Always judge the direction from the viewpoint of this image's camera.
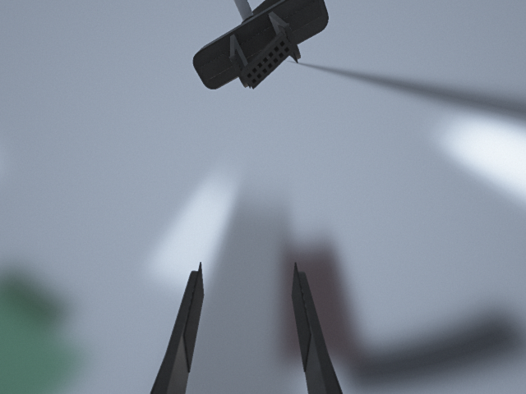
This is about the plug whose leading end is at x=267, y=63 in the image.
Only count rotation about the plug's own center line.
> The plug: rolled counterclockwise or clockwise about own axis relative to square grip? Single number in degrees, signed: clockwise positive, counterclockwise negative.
-15

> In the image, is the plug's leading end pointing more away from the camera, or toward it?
Toward

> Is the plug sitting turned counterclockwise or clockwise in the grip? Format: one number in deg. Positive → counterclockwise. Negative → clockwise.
15
